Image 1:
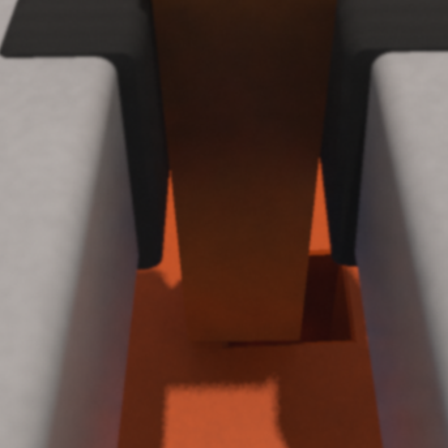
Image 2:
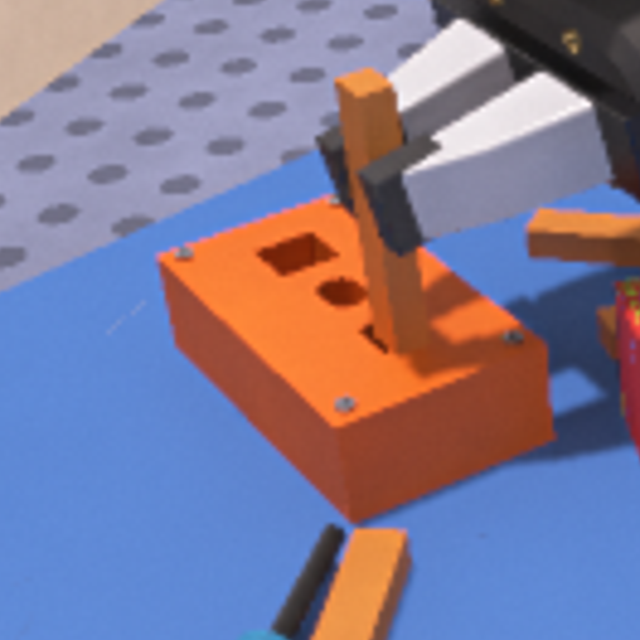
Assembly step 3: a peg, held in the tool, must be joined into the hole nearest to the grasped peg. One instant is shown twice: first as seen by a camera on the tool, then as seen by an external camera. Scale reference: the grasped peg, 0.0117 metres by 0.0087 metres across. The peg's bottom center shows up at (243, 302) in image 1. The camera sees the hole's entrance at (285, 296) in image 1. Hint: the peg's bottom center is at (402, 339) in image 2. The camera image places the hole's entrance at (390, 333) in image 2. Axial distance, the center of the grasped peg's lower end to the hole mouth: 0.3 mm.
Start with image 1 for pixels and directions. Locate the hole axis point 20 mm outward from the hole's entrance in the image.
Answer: (290, 196)
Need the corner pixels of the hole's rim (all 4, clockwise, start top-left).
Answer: (222, 257), (341, 251), (352, 339), (225, 344)
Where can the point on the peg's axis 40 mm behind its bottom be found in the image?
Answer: (243, 56)
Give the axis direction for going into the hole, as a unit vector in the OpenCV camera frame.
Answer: [0.01, 0.66, 0.75]
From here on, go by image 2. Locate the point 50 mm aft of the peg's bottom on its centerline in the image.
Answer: (373, 140)
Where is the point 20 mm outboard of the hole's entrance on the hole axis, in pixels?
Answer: (380, 257)
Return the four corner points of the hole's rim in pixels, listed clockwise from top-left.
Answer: (357, 329), (395, 314), (423, 338), (384, 353)
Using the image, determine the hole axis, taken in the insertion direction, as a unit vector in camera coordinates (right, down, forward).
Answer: [0.08, 0.80, 0.60]
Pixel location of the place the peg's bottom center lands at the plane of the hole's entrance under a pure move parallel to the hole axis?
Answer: (402, 340)
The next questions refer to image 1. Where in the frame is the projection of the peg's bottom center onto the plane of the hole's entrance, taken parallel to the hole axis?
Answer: (243, 303)
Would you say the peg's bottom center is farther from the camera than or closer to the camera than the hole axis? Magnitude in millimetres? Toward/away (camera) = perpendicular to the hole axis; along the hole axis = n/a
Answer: Closer, 0.9 mm
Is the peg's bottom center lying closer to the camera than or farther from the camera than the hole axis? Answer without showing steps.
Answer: Closer
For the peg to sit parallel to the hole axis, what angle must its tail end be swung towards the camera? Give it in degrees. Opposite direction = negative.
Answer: 0
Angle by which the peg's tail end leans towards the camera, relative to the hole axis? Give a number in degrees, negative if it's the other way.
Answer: 0
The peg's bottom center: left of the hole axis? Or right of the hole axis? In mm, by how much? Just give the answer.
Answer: Left, 4.5 mm
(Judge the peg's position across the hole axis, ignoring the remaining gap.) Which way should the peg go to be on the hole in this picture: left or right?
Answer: right
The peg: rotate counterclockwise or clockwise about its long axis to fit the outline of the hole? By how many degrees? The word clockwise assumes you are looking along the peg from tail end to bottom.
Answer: Counterclockwise, 2°
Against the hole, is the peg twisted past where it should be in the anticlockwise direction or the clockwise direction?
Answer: clockwise
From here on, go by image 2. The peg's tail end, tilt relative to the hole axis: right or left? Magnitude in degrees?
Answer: Left, 1°
